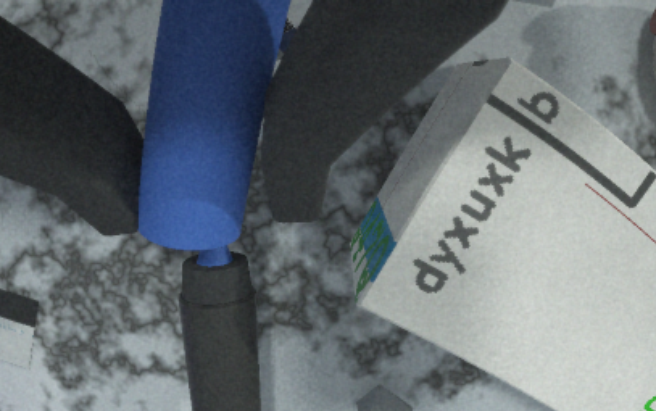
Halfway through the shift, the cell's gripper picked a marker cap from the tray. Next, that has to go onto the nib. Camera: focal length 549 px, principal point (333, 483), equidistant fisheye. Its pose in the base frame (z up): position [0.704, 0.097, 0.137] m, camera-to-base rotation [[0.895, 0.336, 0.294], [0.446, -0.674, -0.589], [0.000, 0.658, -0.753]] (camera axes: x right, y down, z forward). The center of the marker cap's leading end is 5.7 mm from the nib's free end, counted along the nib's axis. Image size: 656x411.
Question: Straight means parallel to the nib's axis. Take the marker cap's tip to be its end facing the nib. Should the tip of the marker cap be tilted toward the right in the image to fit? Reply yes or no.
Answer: yes

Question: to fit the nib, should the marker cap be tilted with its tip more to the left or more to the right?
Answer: right

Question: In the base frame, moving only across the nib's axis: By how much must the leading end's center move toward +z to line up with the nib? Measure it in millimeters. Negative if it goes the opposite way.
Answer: -10.4

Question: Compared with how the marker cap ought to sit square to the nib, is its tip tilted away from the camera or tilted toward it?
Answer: Away from the camera

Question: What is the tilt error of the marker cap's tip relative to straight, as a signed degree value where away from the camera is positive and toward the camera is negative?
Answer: +12°

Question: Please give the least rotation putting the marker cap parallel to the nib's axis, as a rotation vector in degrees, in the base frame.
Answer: [-9, -4, 12]

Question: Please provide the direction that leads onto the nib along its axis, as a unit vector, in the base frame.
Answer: [0.42, -0.91, 0.00]

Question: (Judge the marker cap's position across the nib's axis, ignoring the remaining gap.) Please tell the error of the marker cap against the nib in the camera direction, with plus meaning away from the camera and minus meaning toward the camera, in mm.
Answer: -9.6 mm

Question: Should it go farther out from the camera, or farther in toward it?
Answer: Farther out from the camera, 9.6 mm.

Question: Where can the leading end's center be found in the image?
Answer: (189, 227)

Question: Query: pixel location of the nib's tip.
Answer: (213, 239)

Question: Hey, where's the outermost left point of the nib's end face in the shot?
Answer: (202, 240)

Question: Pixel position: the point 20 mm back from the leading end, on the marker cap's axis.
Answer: (202, 131)

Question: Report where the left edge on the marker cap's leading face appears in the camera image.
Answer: (137, 225)

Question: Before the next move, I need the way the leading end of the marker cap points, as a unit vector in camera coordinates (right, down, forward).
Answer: [-0.24, 0.61, 0.75]

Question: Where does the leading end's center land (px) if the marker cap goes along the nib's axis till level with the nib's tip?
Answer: (191, 254)

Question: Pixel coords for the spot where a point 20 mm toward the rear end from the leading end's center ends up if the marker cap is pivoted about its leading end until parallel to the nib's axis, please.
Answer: (183, 128)
